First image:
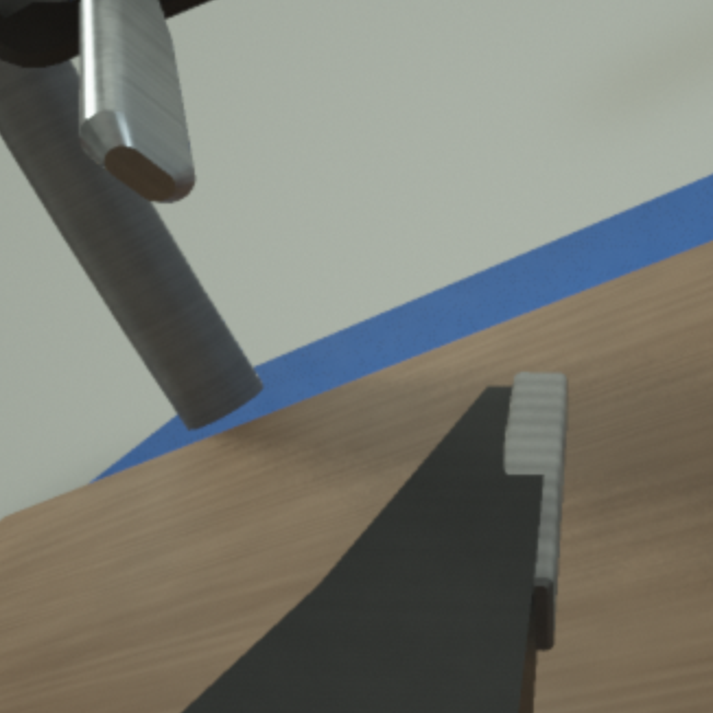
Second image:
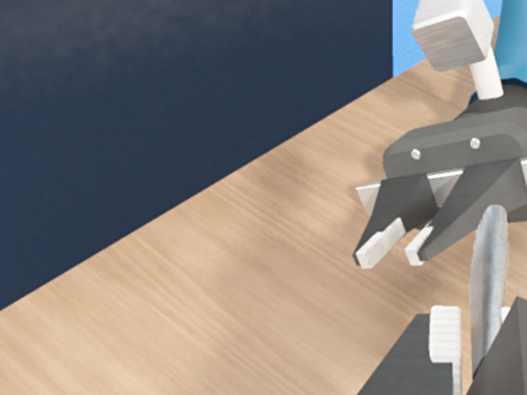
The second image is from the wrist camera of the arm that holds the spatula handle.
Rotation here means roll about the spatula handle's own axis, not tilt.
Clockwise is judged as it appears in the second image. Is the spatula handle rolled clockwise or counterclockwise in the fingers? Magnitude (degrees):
Clockwise, 22 deg
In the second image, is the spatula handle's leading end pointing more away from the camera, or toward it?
Away
